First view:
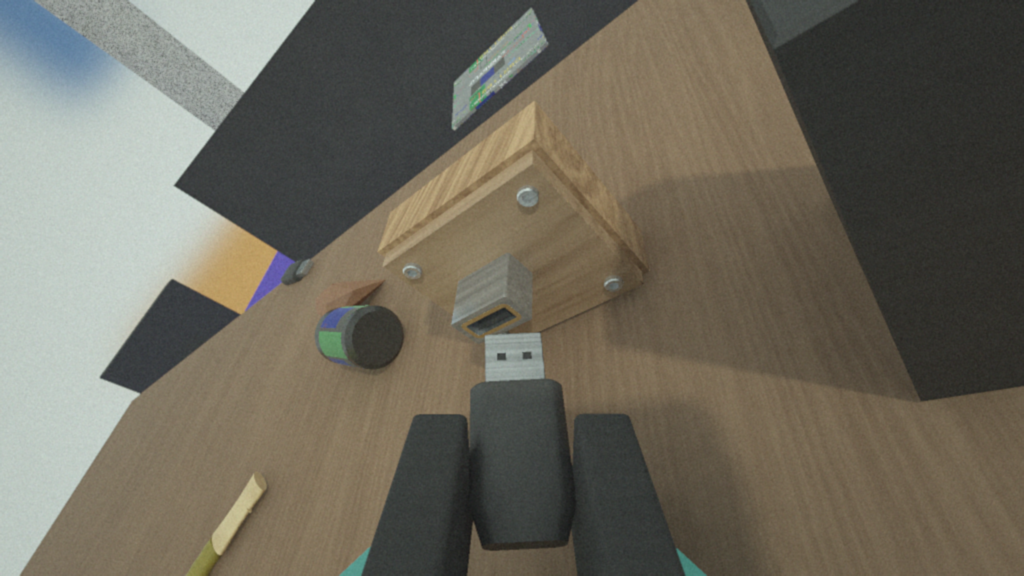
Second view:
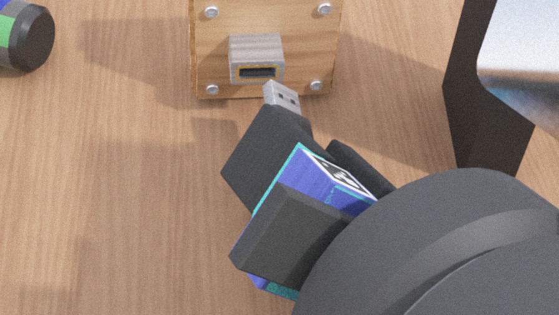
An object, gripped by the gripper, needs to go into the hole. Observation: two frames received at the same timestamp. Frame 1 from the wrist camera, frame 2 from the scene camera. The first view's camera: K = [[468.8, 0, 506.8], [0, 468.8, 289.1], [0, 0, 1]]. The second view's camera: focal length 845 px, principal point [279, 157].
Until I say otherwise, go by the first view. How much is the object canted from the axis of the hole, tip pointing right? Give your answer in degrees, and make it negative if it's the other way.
-5.1
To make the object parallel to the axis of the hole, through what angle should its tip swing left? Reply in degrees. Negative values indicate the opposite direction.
-5.1
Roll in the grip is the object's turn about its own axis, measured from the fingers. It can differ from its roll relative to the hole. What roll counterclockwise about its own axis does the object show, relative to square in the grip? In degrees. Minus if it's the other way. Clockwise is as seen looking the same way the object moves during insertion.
-0.1
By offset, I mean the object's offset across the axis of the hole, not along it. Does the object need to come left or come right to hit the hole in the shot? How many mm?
Left, 5.3 mm
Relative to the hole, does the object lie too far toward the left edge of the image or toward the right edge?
It lies too far toward the right edge.
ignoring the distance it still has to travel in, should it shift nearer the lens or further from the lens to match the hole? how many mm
further from the lens, 4.0 mm
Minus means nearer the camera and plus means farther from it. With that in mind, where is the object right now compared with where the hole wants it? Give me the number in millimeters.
-4.0 mm
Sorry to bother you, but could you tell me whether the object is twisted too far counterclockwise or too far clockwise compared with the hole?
Clockwise
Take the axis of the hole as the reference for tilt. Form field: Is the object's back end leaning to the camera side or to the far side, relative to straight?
The back end leans 2.5° to the far side.
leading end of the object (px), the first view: [513, 338]
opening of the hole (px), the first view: [491, 321]
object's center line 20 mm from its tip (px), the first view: [518, 426]
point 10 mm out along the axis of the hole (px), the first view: [487, 357]
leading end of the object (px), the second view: [279, 89]
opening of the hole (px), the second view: [257, 72]
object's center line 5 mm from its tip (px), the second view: [281, 101]
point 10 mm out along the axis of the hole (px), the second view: [260, 94]
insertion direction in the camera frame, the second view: [-0.11, -0.75, 0.66]
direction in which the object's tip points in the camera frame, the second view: [-0.14, -0.80, 0.58]
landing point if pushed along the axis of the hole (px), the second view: [277, 73]
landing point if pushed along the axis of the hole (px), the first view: [514, 312]
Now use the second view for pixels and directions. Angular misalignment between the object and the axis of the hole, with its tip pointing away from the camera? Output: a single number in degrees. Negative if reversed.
-5.6
